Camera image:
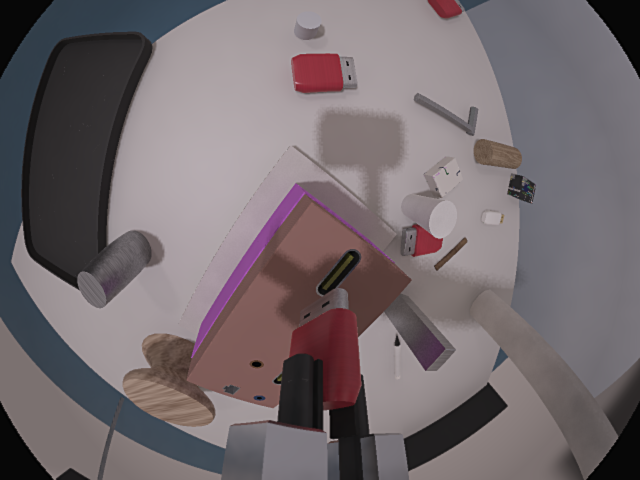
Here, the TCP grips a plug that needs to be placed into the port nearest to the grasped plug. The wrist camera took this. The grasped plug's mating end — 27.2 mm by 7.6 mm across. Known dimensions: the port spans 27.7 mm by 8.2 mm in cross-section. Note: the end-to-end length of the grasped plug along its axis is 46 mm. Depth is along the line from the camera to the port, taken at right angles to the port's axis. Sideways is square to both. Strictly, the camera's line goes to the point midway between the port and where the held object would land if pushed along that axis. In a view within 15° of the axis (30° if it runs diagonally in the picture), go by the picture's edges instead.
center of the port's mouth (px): (338, 273)
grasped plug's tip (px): (322, 303)
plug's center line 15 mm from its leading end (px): (322, 332)
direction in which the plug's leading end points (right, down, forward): [0.03, -0.59, 0.81]
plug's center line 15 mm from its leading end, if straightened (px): (331, 325)
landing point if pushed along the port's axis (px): (317, 289)
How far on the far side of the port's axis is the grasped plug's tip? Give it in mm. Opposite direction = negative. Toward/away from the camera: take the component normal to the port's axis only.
3.0
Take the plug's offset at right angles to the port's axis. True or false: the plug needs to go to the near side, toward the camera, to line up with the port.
True
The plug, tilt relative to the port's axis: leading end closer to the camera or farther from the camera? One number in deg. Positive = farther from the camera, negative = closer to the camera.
-9
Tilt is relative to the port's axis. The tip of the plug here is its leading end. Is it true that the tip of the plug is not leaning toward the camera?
No
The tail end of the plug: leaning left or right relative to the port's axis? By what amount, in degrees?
18° left
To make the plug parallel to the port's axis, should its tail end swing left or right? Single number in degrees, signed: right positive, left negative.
18
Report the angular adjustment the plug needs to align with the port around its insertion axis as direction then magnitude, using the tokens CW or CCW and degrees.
CCW 2
